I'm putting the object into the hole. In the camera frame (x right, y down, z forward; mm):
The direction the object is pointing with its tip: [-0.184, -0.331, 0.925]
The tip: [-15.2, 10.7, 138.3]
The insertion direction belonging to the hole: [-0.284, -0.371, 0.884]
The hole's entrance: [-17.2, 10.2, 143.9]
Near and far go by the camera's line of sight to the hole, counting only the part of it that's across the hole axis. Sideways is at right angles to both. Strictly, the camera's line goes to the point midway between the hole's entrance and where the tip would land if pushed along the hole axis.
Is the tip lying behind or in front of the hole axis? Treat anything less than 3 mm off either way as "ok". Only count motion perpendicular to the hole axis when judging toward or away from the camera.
ok

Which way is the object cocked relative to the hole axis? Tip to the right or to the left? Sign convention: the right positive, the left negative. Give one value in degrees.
5

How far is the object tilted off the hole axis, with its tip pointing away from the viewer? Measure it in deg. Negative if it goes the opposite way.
5

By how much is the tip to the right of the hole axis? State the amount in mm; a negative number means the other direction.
0.9
